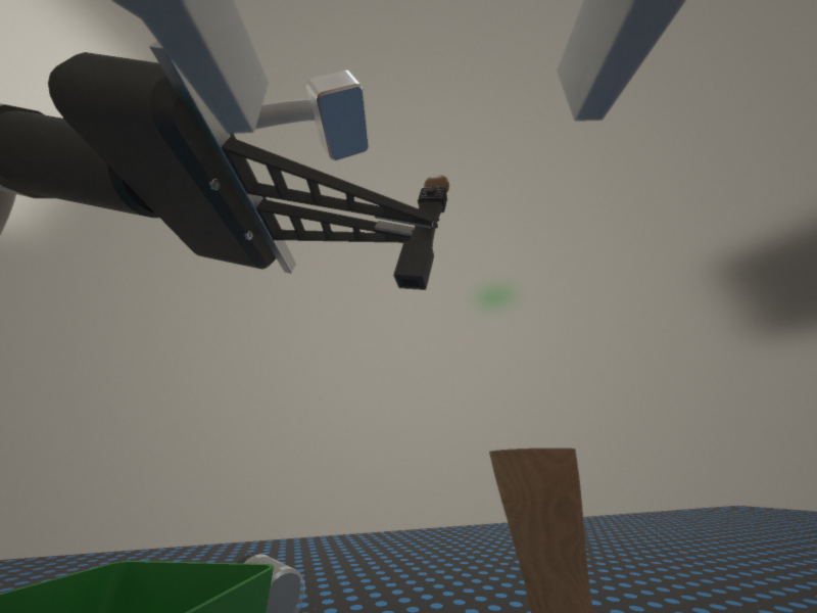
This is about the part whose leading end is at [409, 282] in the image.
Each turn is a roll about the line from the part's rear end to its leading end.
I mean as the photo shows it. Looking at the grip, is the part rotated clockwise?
No

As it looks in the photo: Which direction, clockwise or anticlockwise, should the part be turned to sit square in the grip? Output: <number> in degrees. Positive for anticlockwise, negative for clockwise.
-14

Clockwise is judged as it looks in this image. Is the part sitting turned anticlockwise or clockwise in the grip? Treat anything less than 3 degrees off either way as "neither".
Anticlockwise

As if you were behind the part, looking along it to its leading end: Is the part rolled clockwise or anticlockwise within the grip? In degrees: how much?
14 degrees clockwise
